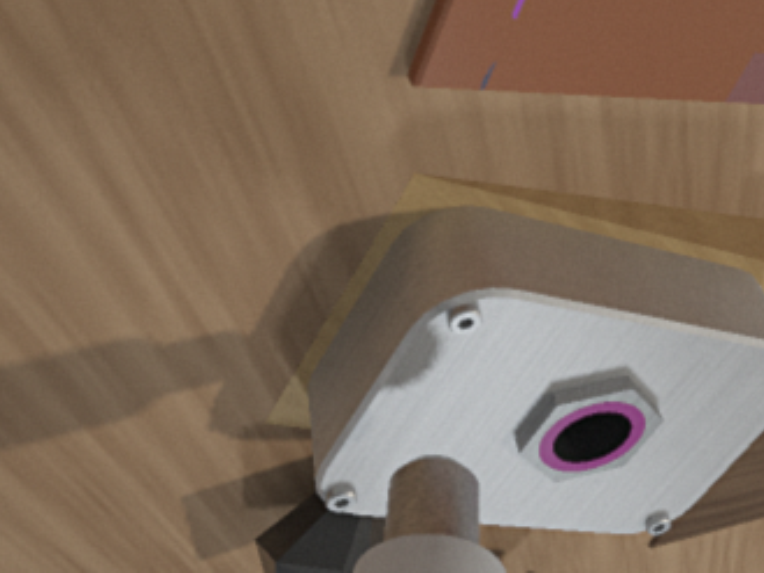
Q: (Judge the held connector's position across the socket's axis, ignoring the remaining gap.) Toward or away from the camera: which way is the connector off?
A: Toward the camera
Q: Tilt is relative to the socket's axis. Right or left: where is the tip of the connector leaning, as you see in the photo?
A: right
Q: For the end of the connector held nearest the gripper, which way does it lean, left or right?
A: left
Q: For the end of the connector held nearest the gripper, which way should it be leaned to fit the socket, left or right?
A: right
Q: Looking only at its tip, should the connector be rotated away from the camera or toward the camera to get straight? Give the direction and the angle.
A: Toward the camera, 6°
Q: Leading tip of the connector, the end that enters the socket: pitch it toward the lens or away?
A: Toward the lens
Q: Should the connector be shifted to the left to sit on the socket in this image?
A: No
